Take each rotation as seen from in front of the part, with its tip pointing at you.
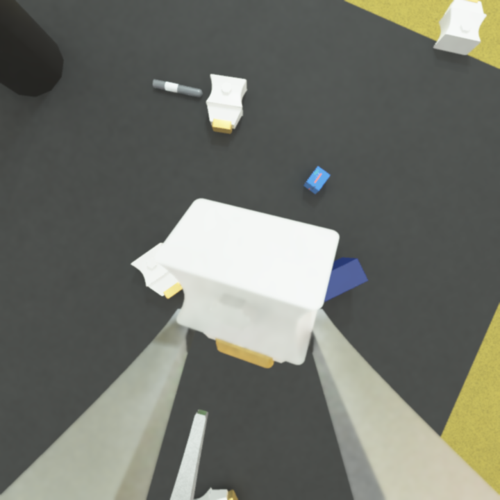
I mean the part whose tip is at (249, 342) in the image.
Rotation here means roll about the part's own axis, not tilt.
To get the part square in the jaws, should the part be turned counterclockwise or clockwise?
Clockwise
